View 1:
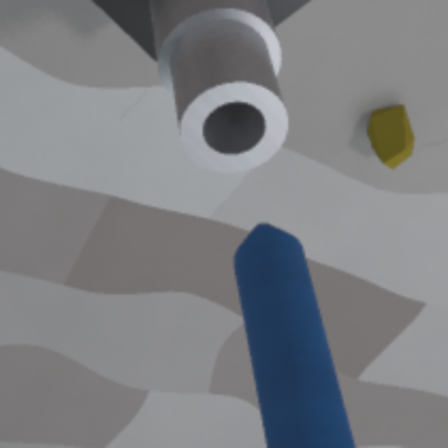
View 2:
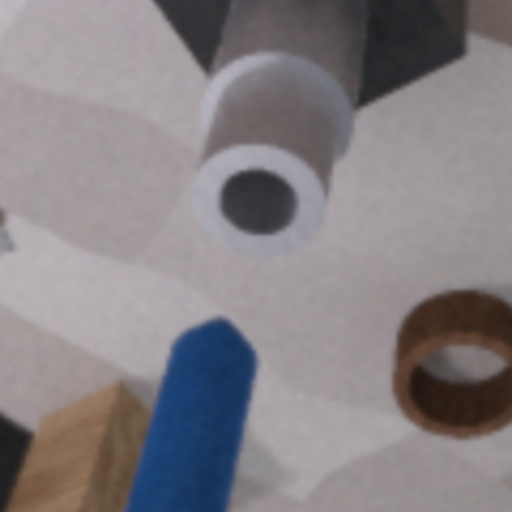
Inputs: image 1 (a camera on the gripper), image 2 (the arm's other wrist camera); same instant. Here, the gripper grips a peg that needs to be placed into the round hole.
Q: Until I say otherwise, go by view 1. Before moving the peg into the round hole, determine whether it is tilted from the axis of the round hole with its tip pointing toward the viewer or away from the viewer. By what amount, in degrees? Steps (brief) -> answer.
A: If it were straight, the peg would be seen about 40° from end-on
It's seen about 40° from end-on
Its rear end leans 40 - 40 = 0°
So: 0°
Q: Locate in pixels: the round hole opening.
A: (234, 128)
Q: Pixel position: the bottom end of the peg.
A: (262, 230)
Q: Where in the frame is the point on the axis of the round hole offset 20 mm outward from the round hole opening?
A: (251, 208)
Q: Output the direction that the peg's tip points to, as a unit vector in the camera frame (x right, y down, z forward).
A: [-0.21, -0.46, 0.86]
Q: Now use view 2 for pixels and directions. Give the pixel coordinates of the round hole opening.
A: (258, 202)
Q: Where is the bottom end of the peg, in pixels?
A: (221, 326)
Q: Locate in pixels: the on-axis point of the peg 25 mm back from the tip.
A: (183, 482)
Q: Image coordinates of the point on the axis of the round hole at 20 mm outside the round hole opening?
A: (235, 299)
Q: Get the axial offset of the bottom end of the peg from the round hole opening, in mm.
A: 25.1 mm
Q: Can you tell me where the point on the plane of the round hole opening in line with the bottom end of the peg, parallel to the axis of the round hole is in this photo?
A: (251, 201)
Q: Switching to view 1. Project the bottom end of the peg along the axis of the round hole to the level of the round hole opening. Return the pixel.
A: (239, 127)
